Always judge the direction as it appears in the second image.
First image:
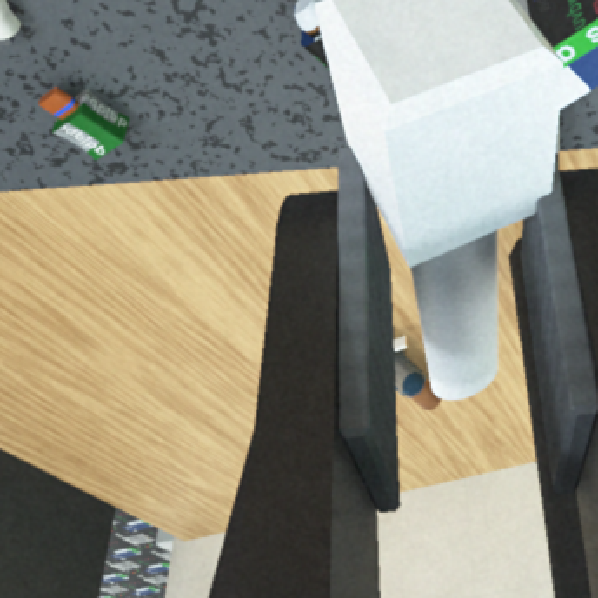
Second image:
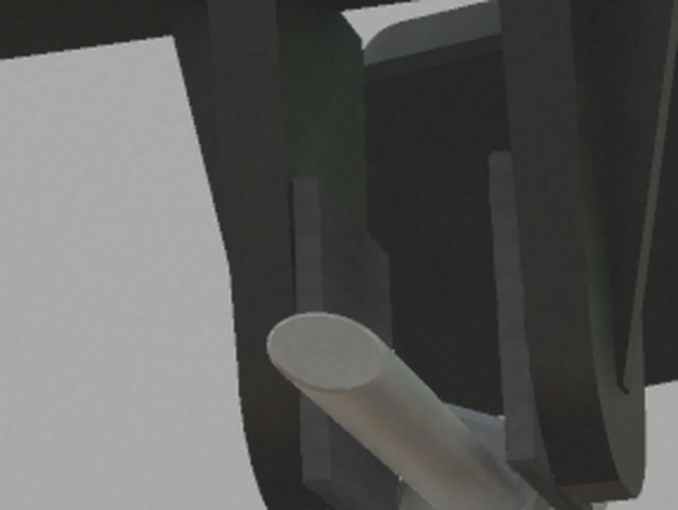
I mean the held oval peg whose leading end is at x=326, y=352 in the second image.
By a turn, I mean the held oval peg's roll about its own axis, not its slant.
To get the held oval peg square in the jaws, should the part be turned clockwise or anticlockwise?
anticlockwise
